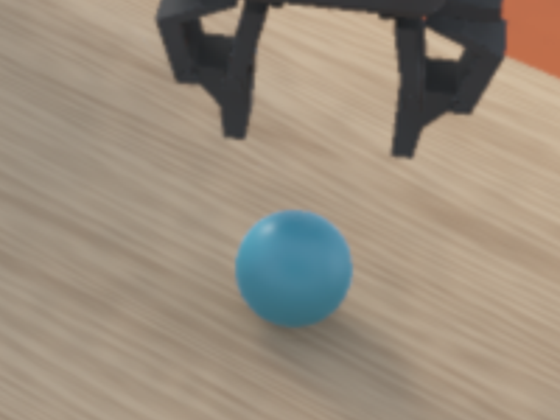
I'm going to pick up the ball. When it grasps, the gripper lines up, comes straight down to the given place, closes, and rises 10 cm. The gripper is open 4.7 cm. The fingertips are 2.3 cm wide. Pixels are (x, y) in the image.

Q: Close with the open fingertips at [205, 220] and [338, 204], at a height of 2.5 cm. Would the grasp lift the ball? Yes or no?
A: No
